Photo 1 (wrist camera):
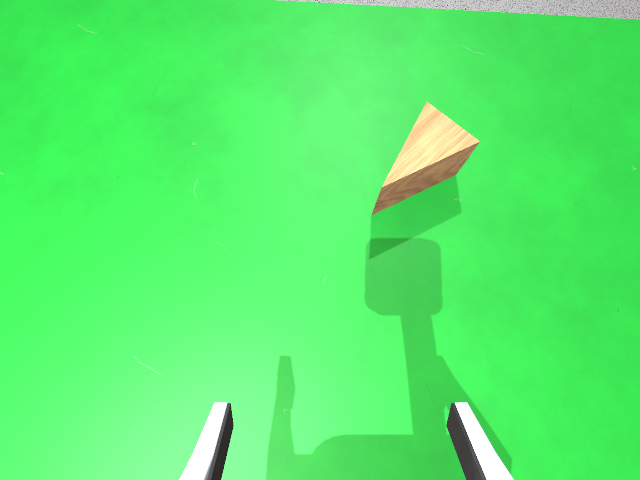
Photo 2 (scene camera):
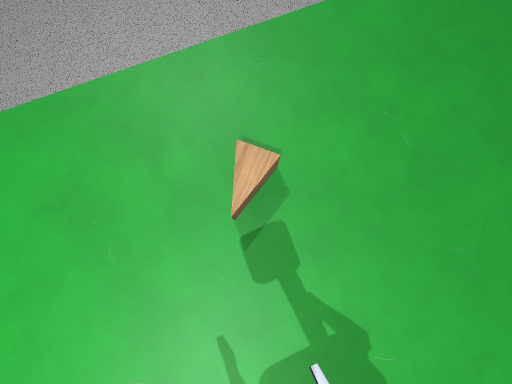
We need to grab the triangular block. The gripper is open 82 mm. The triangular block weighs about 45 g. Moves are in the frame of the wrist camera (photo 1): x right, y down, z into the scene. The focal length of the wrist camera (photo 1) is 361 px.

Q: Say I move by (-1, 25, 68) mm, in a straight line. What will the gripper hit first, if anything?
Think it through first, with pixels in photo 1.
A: Path of the gripper's tip: (340, 414) to (332, 399)
Height above the table: 98 mm to 26 mm
Nothing is in the way.
Answer: Nothing
